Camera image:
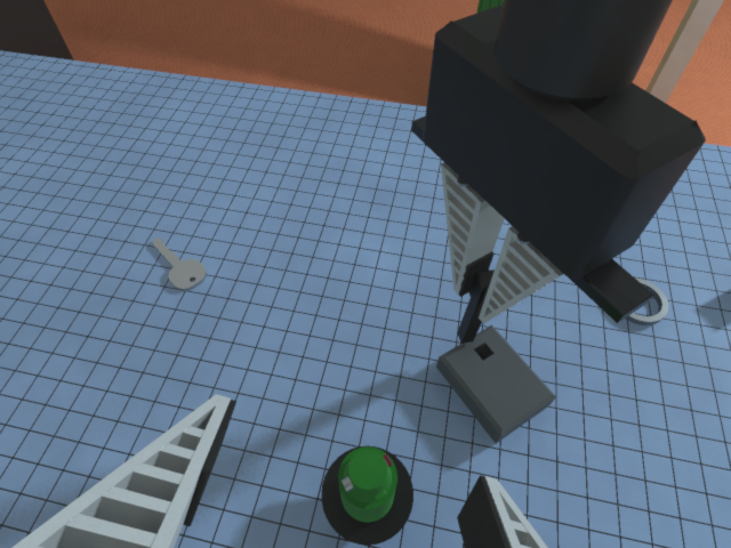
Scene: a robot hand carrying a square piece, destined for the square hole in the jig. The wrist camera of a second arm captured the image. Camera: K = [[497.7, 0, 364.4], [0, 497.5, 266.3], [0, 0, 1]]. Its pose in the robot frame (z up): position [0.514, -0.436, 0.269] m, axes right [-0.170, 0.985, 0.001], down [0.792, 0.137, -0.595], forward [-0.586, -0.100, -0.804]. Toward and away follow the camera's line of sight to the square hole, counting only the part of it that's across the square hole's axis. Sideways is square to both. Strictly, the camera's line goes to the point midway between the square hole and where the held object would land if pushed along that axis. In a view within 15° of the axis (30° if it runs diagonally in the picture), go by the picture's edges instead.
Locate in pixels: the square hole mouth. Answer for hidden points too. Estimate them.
(483, 351)
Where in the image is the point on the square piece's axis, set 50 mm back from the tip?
(484, 291)
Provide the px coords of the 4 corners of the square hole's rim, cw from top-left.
(473, 349), (484, 342), (494, 353), (483, 360)
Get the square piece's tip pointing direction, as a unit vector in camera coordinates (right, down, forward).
[-0.02, 0.57, 0.82]
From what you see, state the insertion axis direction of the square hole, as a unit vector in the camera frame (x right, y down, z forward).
[0.00, 0.59, 0.80]
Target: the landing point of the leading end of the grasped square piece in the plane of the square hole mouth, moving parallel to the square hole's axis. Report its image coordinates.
(464, 339)
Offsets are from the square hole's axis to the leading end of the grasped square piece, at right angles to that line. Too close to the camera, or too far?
Too far.
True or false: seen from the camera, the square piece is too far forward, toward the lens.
False
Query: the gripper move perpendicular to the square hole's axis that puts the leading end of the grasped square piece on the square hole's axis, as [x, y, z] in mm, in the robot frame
[5.9, 11.2, 0.0]
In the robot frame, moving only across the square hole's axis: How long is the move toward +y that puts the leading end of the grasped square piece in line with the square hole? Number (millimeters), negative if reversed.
11
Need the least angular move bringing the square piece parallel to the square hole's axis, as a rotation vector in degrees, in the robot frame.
[2, -2, 0]
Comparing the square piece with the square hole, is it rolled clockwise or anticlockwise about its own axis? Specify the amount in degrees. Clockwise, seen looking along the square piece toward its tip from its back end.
clockwise, 21°
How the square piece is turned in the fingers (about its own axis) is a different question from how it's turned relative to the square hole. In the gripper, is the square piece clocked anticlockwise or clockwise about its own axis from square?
clockwise
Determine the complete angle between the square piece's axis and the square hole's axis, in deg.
2°
